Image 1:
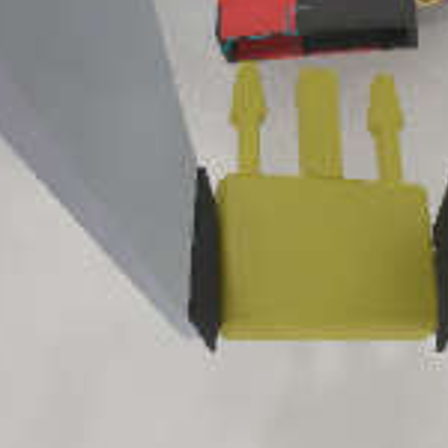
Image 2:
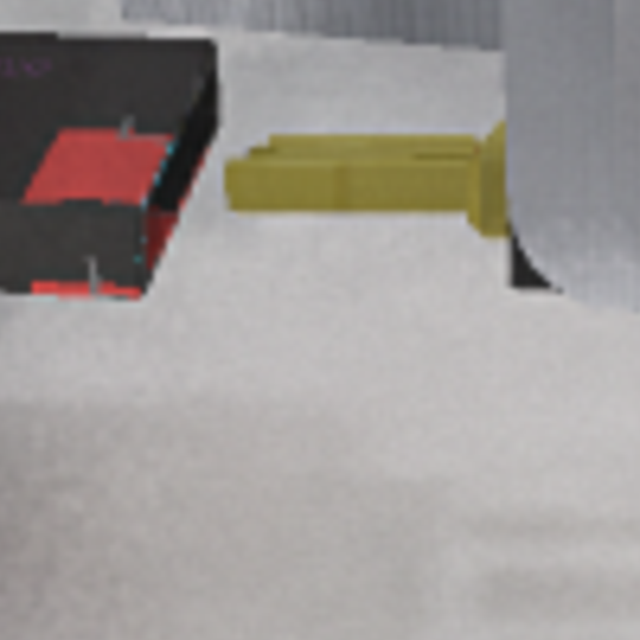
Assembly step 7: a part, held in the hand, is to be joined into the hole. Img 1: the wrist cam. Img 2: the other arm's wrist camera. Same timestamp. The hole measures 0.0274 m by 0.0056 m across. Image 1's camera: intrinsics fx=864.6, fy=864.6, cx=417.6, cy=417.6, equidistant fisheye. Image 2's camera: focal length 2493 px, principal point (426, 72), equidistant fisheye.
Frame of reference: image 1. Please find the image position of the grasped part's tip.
(315, 74)
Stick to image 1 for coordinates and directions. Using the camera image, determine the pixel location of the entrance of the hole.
(318, 42)
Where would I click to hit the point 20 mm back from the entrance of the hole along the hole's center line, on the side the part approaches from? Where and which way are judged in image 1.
(319, 157)
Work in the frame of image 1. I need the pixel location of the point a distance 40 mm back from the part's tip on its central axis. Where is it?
(332, 329)
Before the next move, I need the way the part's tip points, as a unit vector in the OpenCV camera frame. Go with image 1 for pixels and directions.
[-0.09, -0.98, 0.16]
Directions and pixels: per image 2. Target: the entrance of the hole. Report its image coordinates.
(183, 163)
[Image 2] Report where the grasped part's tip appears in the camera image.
(250, 171)
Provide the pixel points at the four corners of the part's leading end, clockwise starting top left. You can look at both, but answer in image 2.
(225, 158), (272, 133), (272, 182), (225, 213)
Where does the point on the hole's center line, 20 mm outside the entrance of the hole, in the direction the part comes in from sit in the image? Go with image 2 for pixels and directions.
(426, 173)
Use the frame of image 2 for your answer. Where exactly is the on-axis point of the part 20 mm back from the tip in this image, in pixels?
(496, 173)
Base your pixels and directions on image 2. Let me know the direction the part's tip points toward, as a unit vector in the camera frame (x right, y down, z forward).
[-1.00, -0.01, 0.09]
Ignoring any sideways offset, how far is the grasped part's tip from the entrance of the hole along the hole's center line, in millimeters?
6 mm
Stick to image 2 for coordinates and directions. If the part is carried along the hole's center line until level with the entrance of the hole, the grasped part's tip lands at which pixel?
(182, 168)
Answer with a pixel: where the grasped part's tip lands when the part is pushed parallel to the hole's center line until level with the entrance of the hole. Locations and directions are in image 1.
(315, 43)
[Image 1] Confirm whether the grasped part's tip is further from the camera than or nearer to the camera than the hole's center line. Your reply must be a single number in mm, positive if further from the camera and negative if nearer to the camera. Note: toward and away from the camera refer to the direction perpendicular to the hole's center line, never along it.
0
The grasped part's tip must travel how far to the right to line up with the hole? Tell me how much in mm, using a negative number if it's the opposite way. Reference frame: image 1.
0
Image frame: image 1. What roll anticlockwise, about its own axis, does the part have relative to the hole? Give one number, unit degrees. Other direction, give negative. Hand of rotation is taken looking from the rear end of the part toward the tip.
-22
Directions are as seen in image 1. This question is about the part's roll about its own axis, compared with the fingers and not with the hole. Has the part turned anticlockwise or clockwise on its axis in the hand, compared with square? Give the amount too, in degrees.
Clockwise, 15°
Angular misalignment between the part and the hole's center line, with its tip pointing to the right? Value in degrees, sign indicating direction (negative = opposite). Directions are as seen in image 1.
-2
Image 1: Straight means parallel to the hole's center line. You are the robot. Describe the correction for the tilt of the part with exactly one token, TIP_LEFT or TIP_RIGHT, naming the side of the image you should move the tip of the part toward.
TIP_RIGHT
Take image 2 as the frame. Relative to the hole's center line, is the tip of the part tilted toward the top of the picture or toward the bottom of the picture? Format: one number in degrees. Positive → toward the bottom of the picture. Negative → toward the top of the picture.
2
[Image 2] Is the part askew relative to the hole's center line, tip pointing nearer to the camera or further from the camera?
Nearer
